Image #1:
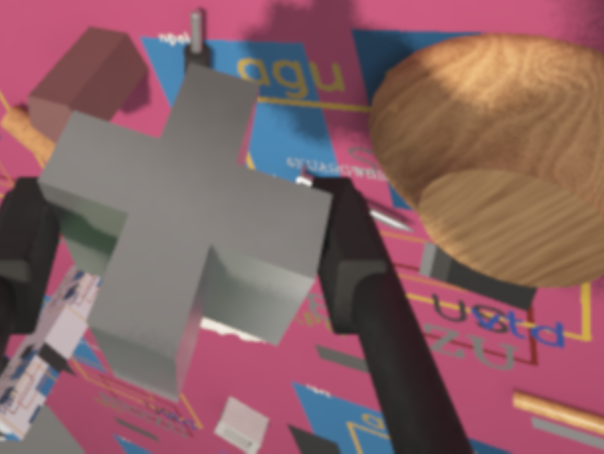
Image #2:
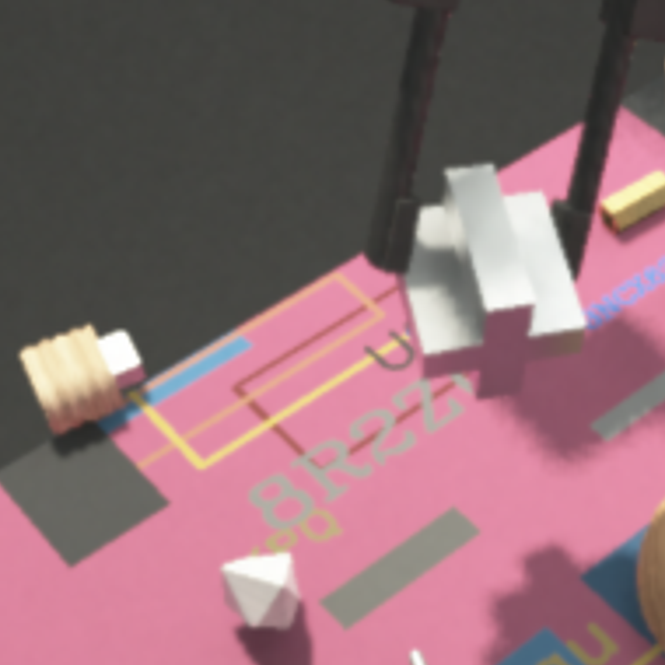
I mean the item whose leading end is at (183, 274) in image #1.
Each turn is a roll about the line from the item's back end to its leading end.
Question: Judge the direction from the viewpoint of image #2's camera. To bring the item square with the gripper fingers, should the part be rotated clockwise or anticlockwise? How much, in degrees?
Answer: 19° clockwise

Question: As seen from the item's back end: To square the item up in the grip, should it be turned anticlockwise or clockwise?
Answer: Anticlockwise

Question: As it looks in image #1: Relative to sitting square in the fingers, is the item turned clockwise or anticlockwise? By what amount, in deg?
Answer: 19° clockwise
